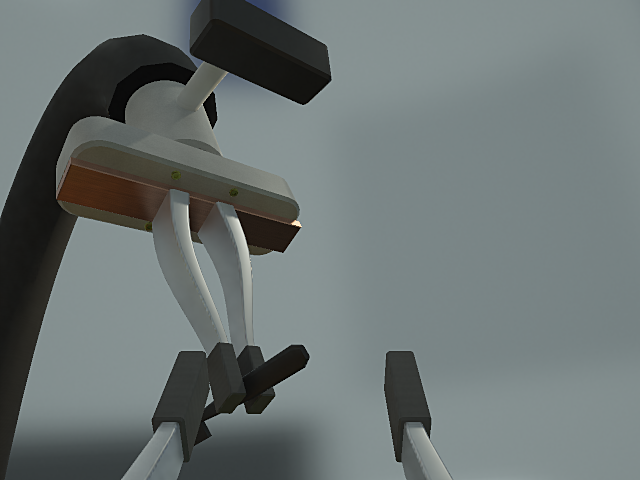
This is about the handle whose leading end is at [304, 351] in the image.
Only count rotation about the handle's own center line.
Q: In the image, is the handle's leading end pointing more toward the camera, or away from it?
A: toward
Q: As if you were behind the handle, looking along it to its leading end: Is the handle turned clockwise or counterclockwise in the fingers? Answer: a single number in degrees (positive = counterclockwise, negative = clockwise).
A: -28
